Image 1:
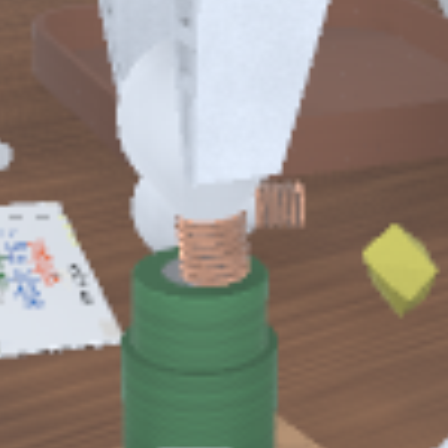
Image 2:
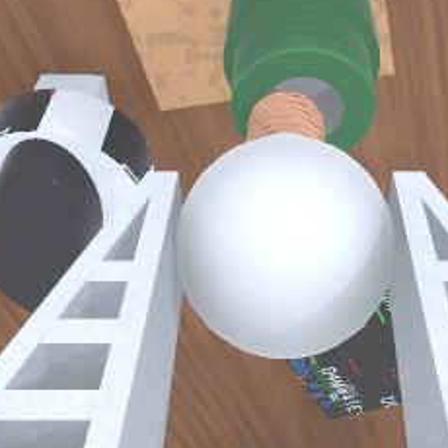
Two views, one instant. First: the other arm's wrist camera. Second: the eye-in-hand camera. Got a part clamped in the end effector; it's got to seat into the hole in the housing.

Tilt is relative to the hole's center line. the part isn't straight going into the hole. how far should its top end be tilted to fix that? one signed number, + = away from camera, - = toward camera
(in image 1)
+2°
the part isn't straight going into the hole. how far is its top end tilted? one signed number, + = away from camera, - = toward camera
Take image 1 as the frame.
-2°
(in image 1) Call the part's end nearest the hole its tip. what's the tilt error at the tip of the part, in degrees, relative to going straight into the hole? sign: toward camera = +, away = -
-2°
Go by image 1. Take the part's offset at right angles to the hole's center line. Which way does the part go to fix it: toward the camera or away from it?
Away from the camera, 1.9 mm.
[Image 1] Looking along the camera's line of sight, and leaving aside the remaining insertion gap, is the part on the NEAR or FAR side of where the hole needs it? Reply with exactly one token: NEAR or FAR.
NEAR
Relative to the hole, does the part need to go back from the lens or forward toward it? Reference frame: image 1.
Back from the lens, 1.9 mm.
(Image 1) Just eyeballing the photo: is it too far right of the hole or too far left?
It's too far right.
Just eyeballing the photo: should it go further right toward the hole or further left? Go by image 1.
It should go further left.
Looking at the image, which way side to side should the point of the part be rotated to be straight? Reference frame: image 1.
Left
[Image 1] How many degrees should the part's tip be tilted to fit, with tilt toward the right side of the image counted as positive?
-5°
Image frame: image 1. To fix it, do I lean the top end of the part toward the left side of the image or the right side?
Right side
